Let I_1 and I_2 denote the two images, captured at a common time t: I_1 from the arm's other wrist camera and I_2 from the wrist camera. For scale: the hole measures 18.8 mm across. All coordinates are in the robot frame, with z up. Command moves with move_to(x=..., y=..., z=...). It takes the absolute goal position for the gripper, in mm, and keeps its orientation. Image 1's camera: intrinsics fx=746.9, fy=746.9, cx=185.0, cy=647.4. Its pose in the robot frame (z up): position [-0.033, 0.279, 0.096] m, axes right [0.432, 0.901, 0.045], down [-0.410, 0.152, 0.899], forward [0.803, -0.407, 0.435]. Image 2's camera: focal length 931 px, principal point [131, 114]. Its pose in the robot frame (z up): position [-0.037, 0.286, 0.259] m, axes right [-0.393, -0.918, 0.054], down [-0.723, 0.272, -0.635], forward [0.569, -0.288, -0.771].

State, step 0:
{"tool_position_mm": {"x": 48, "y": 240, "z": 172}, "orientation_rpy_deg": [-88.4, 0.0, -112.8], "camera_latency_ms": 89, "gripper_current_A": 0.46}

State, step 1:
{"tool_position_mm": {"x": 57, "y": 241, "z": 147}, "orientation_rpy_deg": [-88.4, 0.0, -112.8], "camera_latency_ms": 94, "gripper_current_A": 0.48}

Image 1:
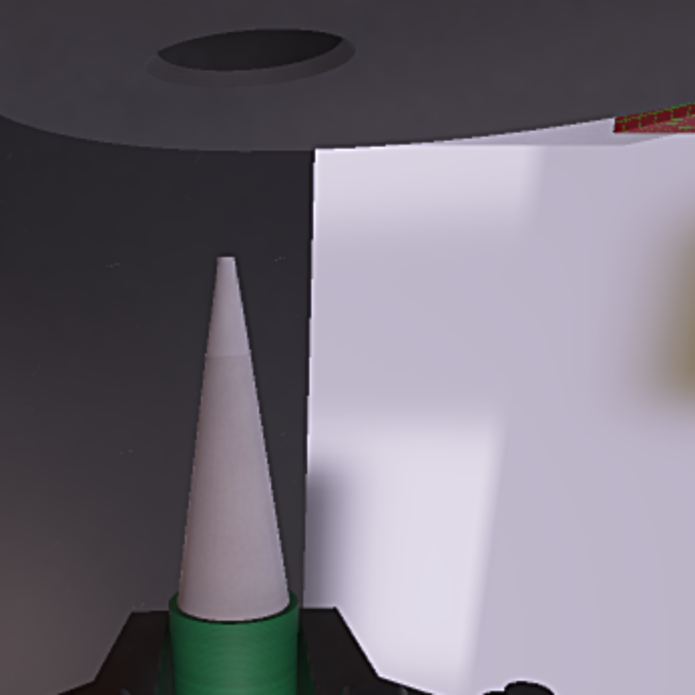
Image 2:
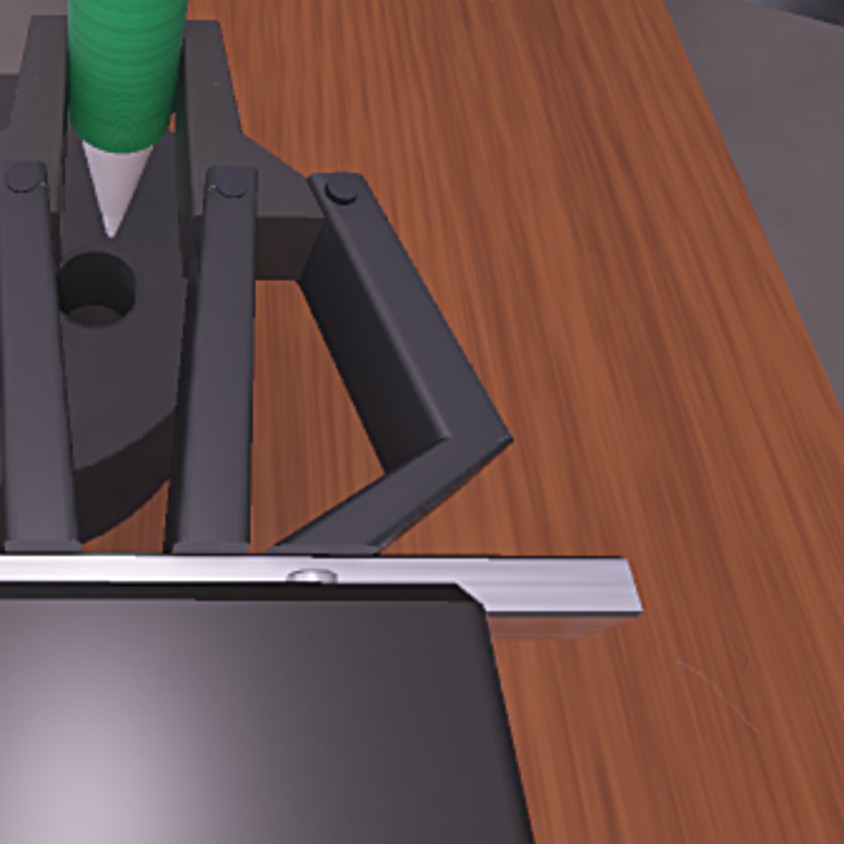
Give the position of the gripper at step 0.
{"x": 48, "y": 240, "z": 172}
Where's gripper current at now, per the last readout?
0.48 A
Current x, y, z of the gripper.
{"x": 57, "y": 241, "z": 147}
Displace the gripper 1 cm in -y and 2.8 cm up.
move_to(x=57, y=231, z=175)
